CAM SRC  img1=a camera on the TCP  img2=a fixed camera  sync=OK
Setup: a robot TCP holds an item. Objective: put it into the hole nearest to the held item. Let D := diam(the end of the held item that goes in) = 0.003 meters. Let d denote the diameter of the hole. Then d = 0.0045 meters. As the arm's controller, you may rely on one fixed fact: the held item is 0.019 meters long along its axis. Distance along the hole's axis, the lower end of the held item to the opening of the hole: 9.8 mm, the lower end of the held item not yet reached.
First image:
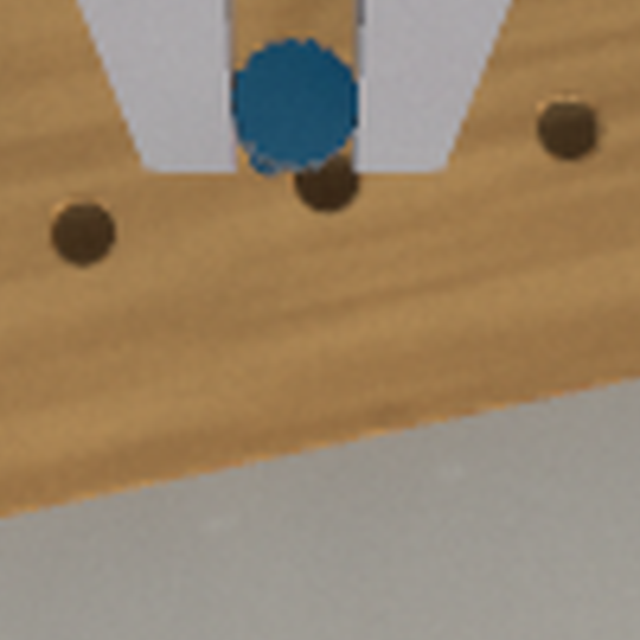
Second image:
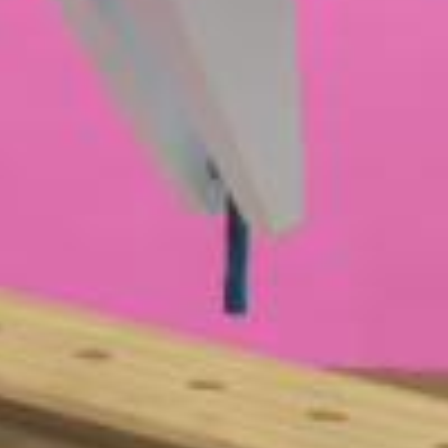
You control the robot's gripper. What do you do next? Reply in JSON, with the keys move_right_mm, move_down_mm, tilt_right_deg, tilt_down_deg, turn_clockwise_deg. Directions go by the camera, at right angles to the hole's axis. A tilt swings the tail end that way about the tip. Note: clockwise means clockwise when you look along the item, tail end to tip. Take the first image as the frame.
{"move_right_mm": 4.0, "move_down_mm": 0.3, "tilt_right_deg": -4, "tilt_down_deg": 0, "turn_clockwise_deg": 0}

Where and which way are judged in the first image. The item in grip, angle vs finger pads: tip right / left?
left
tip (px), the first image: (270, 153)
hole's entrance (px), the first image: (327, 179)
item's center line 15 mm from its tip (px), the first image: (290, 113)
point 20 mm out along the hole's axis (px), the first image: (339, 132)
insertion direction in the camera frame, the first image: [-0.03, 0.07, 1.00]
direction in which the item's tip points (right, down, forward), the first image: [-0.10, 0.07, 0.99]
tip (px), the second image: (234, 313)
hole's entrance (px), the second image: (206, 384)
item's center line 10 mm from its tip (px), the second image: (237, 229)
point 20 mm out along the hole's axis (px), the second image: (220, 220)
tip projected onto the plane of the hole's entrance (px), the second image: (227, 393)
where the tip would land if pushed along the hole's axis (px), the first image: (269, 174)
